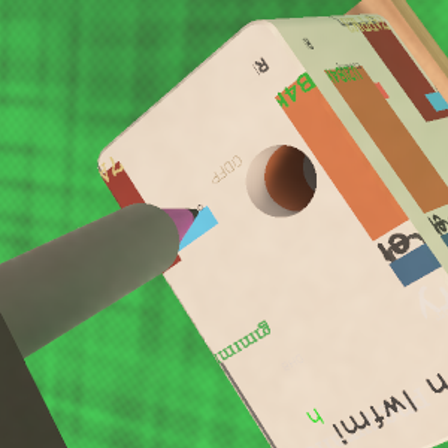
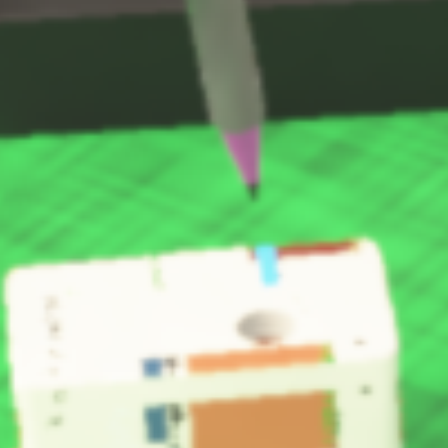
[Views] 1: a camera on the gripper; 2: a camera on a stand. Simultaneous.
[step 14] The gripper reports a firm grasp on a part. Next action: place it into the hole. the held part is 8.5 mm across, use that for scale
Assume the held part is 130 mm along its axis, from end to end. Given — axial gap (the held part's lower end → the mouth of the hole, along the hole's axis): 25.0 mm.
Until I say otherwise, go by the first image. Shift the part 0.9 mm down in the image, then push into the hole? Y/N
No. That move goes the wrong way. Tilt the part's rear end 5° up in the image and 9° away from the camera, pivoting on its leading end. Shift the part 0.9 mm up in the image. Then guide it straight in.
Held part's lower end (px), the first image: [195, 212]
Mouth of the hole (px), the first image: [280, 181]
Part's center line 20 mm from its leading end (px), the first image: [134, 244]
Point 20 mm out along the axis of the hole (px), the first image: [210, 200]
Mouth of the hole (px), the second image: [266, 326]
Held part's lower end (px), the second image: [255, 200]
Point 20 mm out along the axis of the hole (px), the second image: [262, 225]
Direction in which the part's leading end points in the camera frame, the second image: [0.07, 0.75, 0.66]
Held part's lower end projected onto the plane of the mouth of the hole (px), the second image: [260, 327]
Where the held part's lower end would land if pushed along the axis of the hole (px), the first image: [284, 186]

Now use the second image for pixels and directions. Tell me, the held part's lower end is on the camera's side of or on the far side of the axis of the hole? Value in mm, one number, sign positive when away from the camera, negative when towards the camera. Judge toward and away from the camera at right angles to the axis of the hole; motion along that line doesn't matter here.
-0.2

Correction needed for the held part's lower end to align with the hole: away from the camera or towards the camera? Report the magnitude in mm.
0.2 mm away

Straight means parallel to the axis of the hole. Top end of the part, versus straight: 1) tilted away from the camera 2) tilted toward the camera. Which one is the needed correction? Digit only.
1

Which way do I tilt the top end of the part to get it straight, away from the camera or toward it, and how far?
Away from the camera, 8 degrees
